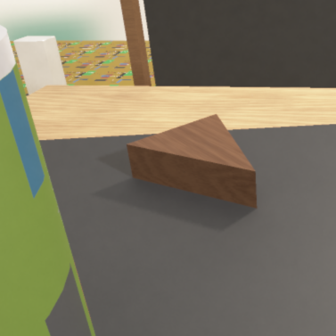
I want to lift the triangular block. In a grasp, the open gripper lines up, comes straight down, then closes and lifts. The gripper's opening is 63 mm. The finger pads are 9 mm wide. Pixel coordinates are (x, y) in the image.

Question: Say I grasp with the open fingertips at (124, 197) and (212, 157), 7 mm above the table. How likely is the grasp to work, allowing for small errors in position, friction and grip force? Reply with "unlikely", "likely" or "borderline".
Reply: unlikely
